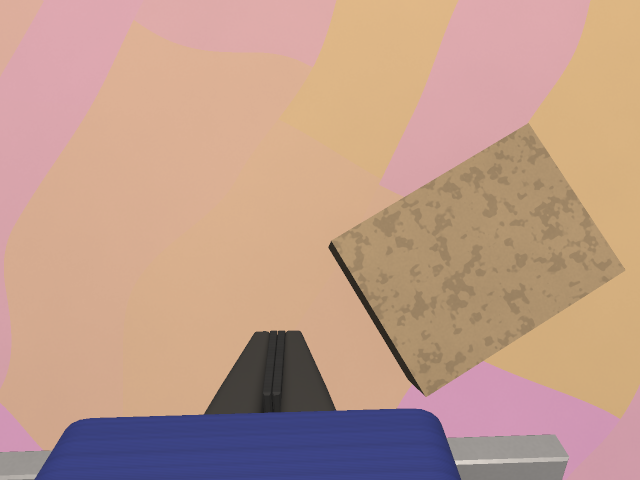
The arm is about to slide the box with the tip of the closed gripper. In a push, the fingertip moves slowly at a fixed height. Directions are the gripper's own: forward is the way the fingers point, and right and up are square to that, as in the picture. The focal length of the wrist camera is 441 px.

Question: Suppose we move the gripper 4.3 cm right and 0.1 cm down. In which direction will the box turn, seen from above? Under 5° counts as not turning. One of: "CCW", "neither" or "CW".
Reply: CCW

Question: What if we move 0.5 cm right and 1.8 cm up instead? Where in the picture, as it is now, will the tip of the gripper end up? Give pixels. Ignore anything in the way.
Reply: (294, 292)

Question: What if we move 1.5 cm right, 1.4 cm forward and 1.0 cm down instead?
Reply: (327, 342)

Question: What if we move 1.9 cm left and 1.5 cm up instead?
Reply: (209, 302)

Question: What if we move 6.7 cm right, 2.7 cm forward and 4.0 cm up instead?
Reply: (489, 182)

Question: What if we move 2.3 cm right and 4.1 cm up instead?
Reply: (358, 213)
